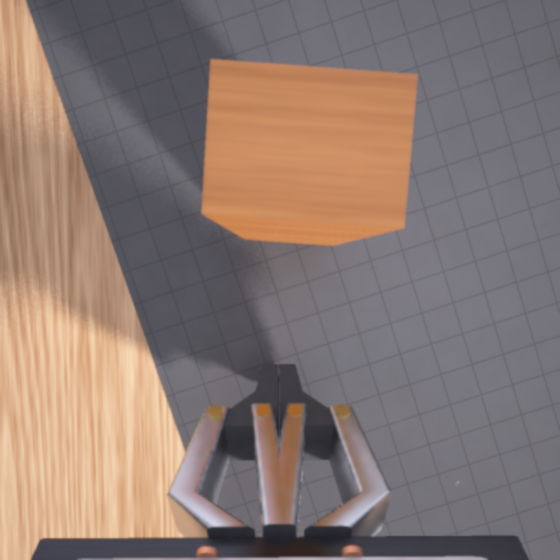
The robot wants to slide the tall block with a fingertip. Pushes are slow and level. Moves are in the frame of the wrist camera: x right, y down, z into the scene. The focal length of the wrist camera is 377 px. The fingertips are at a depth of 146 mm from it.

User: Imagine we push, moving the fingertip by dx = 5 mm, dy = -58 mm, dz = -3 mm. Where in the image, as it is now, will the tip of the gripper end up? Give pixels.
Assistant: [290, 231]

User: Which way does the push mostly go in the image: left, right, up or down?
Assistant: up

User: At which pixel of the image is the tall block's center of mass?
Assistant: [296, 190]

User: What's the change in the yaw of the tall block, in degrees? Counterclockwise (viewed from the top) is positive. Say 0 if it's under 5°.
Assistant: 0
